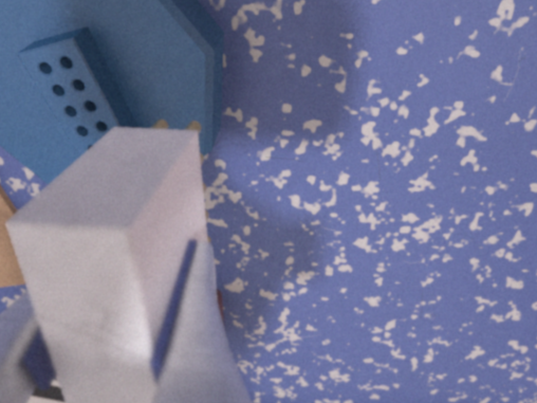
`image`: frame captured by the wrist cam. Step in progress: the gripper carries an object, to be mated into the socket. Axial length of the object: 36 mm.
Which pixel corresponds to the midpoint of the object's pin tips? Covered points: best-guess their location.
(185, 186)
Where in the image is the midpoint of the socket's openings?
(80, 109)
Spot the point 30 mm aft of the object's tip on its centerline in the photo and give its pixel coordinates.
(118, 299)
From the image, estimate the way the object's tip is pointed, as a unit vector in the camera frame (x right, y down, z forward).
[0.03, -0.53, 0.85]
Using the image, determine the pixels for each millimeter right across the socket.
4.4
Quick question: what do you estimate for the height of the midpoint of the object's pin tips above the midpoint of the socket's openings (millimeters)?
37.5 mm
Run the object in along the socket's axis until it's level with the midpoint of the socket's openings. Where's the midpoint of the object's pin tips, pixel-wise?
(221, 96)
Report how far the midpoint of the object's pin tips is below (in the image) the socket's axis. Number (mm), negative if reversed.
-3.3
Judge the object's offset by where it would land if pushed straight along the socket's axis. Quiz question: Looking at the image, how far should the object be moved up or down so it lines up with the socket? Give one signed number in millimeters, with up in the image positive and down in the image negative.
-3.3 mm
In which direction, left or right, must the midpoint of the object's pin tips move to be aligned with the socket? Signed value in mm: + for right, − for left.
-32.8
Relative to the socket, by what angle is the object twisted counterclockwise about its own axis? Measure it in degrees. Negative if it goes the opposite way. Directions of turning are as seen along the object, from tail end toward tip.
-16
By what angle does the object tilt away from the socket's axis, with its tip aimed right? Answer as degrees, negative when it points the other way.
1
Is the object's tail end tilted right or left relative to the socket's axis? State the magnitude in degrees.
left, 1°
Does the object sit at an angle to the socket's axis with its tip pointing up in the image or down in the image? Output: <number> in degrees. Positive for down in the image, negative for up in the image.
7
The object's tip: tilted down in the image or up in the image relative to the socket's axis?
down
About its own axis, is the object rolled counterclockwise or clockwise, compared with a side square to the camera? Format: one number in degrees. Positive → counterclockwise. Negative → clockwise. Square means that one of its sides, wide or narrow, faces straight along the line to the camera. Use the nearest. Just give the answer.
32
